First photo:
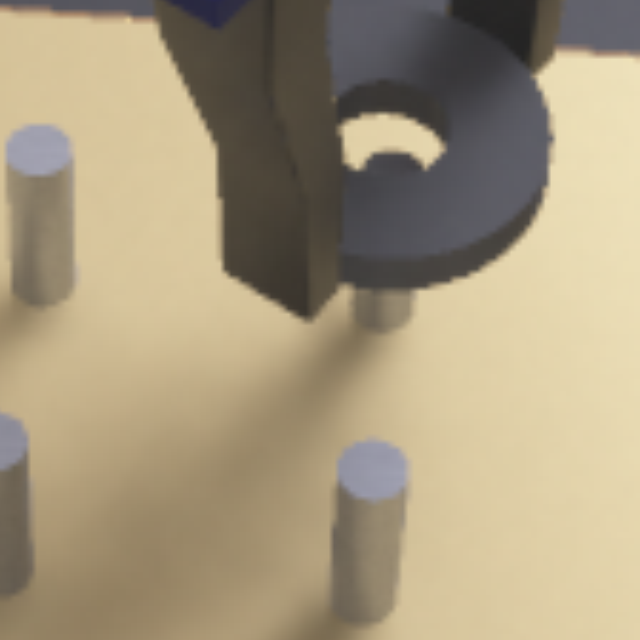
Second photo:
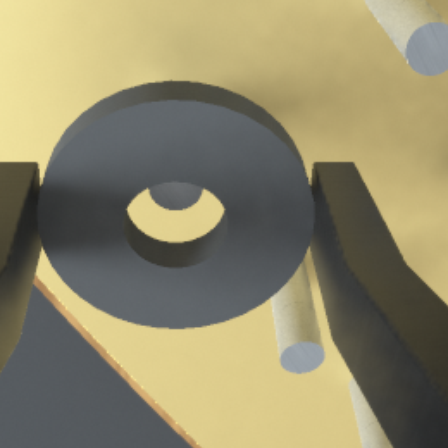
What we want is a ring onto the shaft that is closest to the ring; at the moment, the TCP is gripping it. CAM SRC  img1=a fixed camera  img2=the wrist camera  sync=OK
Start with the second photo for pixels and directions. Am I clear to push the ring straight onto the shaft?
Yes. It's lined up and straight, so guide it straight on.
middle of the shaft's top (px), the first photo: (393, 175)
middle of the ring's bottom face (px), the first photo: (384, 161)
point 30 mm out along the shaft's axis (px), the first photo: (404, 45)
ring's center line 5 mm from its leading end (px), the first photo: (386, 140)
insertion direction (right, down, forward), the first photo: [-0.04, 0.68, 0.73]
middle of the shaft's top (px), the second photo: (175, 187)
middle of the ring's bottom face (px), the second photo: (175, 201)
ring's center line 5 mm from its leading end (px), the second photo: (175, 217)
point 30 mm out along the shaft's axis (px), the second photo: (174, 290)
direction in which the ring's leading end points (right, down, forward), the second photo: [0.00, -0.47, 0.88]
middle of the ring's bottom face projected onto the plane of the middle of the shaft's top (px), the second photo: (175, 195)
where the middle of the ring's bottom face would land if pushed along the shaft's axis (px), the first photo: (383, 170)
